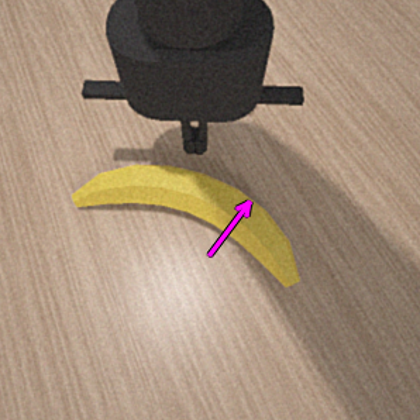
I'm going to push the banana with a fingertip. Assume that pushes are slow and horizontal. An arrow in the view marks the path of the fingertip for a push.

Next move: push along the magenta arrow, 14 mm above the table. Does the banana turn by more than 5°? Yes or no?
Yes
